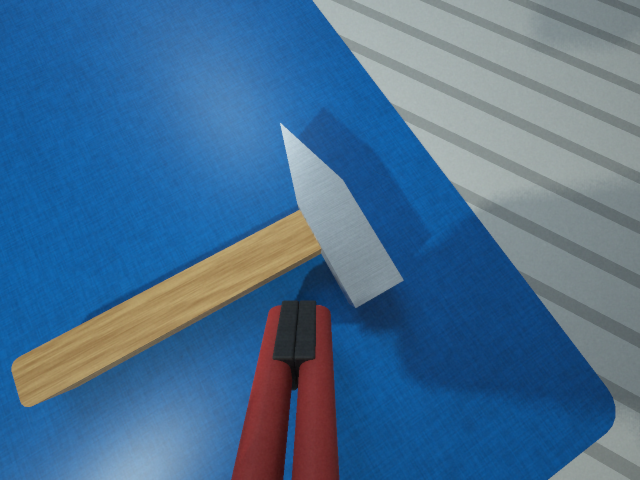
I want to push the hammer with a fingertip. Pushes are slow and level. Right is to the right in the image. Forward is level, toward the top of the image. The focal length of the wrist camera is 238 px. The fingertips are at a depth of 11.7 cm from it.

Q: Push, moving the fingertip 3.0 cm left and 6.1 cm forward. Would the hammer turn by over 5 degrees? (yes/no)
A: yes

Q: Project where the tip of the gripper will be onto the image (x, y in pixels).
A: (246, 199)

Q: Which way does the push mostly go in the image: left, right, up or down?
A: up

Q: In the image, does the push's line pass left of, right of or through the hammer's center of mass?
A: Left of it

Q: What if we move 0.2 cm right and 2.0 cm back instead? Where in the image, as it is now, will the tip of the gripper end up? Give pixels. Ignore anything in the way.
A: (303, 361)

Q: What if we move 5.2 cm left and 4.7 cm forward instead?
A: (203, 224)

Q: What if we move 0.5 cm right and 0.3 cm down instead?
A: (311, 316)

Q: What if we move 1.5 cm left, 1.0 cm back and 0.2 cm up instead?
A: (268, 338)
